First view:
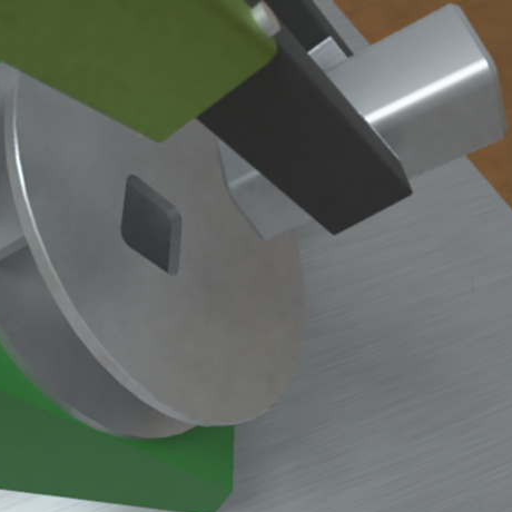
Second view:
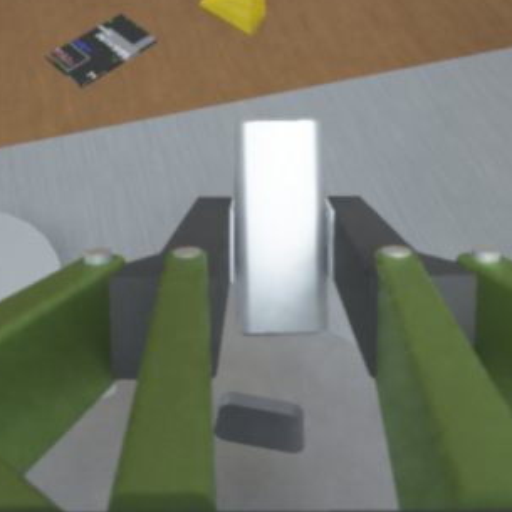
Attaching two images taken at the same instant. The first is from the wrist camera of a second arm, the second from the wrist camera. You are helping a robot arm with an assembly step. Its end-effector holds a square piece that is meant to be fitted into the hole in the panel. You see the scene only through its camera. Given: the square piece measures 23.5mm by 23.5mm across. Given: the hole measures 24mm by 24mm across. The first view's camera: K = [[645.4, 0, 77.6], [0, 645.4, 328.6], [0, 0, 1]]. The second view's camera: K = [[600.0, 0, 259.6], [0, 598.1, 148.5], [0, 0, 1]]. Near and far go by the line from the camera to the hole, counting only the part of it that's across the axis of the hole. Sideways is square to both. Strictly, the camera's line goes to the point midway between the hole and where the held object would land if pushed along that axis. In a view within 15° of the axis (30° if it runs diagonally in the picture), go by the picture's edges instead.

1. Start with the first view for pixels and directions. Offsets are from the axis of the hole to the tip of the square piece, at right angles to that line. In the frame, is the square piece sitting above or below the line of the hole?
Below
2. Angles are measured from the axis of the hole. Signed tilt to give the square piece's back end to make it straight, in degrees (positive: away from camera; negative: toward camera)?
-16°
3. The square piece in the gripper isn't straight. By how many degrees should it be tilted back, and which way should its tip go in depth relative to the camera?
16°, tip away from the camera
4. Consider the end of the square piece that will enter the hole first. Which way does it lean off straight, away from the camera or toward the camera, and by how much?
Toward the camera, 16°
